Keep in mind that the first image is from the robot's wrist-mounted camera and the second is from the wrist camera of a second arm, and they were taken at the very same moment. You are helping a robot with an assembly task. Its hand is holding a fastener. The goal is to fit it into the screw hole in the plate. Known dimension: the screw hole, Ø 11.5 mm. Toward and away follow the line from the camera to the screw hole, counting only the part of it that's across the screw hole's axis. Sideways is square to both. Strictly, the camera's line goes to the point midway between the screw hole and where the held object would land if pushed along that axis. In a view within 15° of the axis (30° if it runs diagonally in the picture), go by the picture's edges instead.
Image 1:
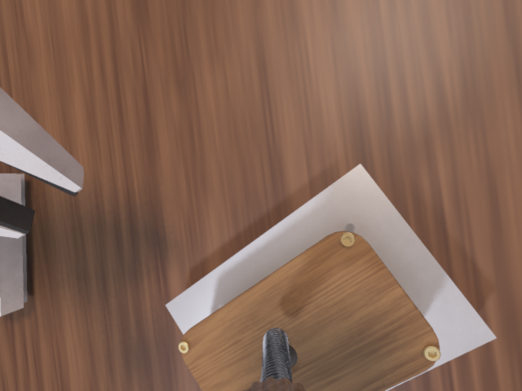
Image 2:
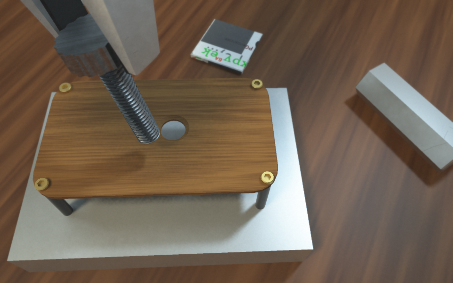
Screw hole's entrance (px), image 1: (284, 357)
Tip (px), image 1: (275, 339)
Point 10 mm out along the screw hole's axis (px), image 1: (278, 370)
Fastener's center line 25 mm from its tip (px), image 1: (276, 378)
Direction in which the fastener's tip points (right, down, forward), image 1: [0.04, -0.04, 1.00]
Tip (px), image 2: (149, 135)
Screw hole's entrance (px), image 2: (172, 128)
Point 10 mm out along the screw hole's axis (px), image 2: (170, 115)
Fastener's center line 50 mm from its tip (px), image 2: (92, 34)
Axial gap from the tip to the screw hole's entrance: 12.1 mm
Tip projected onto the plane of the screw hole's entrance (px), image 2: (153, 150)
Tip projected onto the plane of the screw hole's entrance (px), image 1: (283, 325)
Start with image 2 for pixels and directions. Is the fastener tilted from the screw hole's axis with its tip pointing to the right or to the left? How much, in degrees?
Right, 10°
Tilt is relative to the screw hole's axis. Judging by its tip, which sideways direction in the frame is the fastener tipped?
Right
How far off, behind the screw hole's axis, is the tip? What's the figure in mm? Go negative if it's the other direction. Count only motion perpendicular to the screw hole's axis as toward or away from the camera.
-9.3
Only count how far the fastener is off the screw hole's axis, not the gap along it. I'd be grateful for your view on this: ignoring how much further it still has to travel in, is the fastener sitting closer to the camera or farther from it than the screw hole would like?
closer
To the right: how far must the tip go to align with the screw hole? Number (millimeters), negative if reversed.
10.6
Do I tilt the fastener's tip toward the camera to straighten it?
No.
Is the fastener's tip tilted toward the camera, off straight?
Yes.
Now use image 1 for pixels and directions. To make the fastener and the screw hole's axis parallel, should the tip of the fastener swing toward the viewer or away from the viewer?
Toward
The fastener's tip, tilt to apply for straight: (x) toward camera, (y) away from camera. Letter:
x
